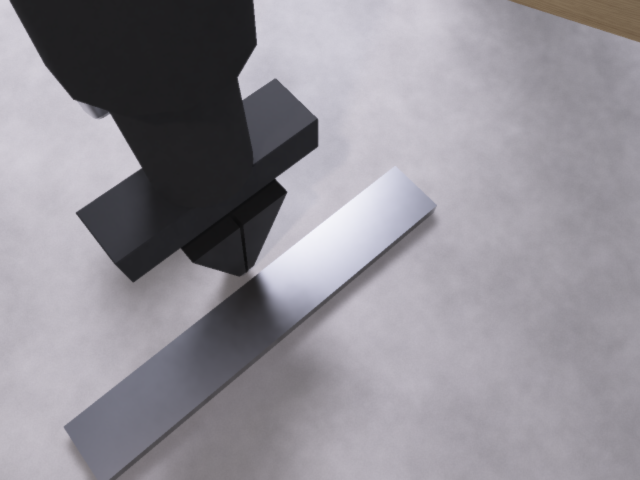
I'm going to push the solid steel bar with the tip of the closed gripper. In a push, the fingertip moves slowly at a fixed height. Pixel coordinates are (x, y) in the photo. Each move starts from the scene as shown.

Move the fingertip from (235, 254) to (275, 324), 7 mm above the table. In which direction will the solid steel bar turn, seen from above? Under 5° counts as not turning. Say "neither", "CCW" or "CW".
neither

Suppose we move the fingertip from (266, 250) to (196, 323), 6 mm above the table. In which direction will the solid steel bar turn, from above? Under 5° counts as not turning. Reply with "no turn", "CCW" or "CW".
no turn

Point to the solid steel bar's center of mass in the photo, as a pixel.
(266, 309)

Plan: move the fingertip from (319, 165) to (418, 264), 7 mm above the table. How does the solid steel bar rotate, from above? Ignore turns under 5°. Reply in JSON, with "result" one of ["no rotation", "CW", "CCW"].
{"result": "CW"}

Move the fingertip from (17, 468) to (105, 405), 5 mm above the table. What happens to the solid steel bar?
It slides along with almost no turn.
